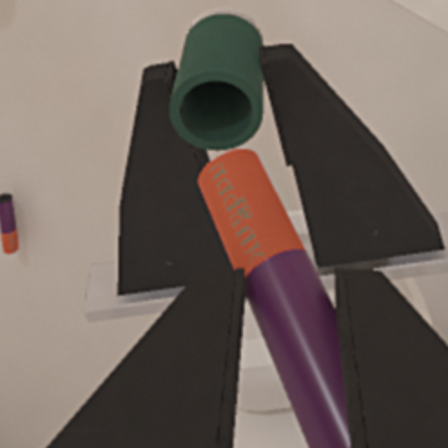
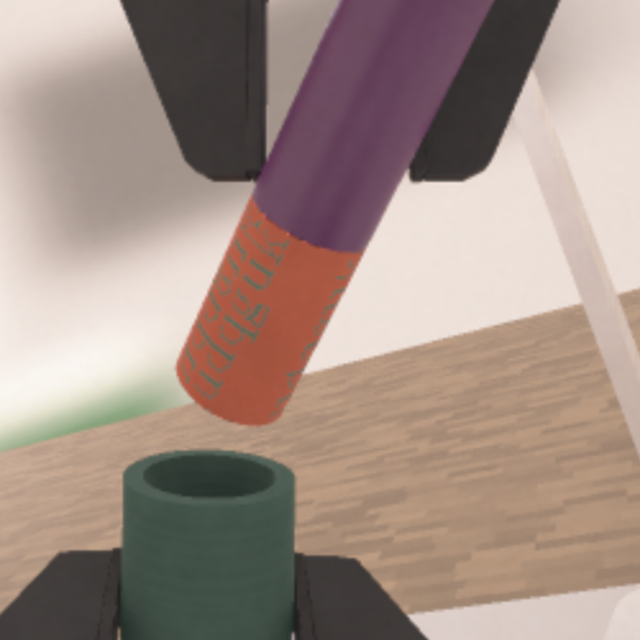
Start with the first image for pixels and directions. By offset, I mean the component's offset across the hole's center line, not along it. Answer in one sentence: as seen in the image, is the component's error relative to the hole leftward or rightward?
Its error is rightward.

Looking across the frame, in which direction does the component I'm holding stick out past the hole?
To the right.

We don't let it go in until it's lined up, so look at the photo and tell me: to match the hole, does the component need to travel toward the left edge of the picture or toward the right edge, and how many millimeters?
Toward the left edge, 2.9 mm

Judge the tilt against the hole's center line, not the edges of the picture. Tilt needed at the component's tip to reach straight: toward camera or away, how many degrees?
Away, 16°

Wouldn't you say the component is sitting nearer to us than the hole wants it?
No

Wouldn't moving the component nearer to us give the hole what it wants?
Yes

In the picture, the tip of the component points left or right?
left

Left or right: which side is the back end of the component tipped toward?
Right

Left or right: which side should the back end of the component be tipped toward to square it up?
Left
